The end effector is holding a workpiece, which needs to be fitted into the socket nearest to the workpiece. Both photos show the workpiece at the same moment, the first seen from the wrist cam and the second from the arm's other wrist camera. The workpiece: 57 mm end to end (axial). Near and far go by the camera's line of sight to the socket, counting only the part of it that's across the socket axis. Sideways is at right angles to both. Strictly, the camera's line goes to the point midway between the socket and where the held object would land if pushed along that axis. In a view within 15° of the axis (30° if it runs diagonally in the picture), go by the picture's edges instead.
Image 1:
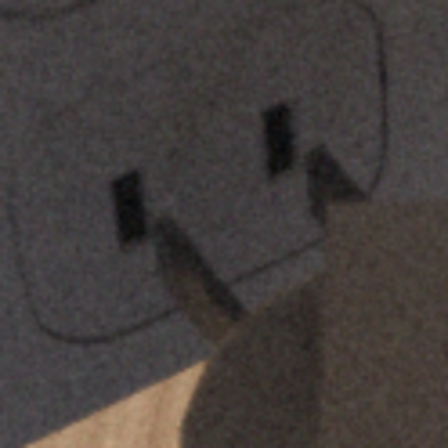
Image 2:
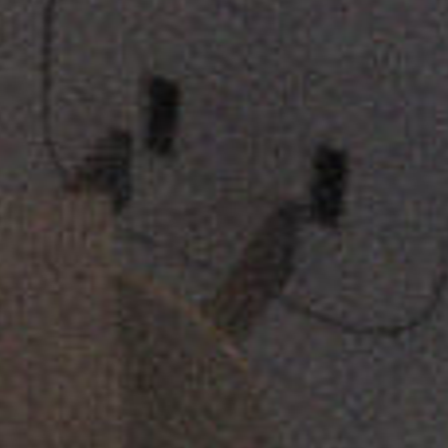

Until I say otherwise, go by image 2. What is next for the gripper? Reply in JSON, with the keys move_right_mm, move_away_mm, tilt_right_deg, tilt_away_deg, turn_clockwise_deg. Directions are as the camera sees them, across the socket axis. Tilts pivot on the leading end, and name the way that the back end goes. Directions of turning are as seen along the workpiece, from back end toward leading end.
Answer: {"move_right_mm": 0.0, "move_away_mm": -0.1, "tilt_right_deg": 0, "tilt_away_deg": 0, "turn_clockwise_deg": 0}

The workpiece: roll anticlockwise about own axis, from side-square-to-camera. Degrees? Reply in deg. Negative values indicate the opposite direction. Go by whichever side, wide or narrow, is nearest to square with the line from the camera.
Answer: 23
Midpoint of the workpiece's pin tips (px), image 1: (238, 211)
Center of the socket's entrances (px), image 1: (208, 176)
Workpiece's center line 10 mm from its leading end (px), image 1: (309, 295)
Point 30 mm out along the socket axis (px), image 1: (427, 442)
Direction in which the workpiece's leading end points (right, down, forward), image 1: [-0.53, -0.67, 0.53]
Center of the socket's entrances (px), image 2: (240, 153)
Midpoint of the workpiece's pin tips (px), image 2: (207, 195)
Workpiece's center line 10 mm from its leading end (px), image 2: (132, 291)
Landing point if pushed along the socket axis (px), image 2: (239, 154)
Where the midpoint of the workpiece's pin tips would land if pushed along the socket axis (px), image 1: (209, 174)

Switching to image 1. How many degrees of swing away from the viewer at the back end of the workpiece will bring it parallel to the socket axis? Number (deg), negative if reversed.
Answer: 0

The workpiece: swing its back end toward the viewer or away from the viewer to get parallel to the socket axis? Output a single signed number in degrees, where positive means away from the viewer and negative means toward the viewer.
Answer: 0
